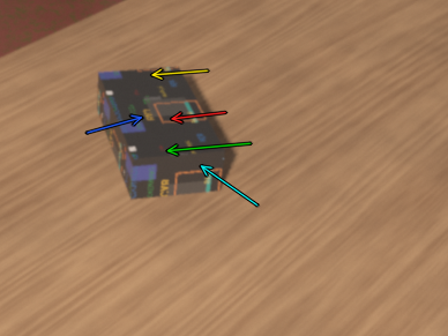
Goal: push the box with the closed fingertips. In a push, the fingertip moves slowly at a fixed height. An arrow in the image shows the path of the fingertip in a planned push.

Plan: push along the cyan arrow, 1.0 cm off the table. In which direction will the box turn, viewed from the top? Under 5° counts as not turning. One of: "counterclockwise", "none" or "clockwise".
none
